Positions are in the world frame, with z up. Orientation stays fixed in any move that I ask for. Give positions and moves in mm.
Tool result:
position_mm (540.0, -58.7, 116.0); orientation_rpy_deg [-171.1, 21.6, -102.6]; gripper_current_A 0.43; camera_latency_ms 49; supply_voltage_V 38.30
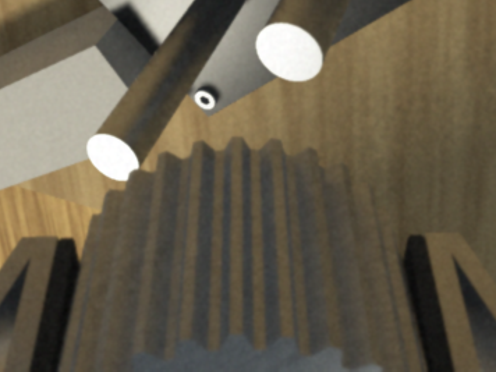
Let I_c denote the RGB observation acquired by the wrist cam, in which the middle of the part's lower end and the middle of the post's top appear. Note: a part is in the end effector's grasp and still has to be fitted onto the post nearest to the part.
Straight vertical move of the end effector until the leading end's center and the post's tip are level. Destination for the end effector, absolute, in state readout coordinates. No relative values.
(540.0, -58.7, 79.1)
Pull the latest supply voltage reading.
38.30 V
